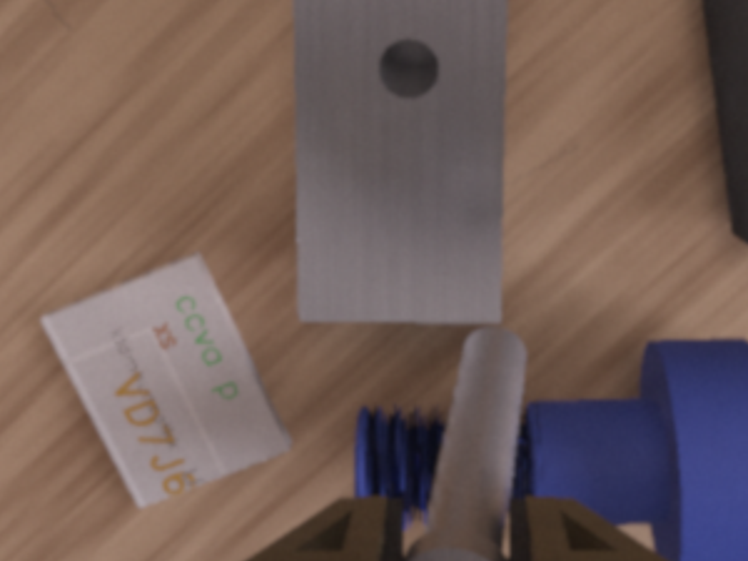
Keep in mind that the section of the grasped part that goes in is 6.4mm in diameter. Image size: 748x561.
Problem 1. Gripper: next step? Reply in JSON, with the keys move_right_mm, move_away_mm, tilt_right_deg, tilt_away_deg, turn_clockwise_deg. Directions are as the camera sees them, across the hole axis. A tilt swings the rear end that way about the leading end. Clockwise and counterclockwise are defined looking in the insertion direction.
{"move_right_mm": -10.0, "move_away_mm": -24.8, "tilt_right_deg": 7, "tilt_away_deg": -7, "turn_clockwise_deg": 0}
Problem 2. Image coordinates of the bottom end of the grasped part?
(494, 353)
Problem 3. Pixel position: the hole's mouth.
(408, 68)
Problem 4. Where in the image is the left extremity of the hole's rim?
(378, 68)
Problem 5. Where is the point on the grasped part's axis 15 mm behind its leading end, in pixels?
(478, 449)
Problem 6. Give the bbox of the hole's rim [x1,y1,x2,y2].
[378, 39, 439, 98]
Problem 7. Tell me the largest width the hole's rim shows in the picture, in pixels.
61
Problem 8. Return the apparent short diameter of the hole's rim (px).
59
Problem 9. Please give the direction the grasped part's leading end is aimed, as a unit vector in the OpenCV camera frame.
[0.13, -0.31, 0.94]
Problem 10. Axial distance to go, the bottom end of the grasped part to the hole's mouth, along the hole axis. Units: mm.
Can't tell exactly when looking along the axis: about 11 to 25 mm. A look from the side would settle it.
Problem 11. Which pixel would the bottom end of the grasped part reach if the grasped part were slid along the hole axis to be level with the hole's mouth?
(488, 270)
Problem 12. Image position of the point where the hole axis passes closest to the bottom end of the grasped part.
(399, 114)
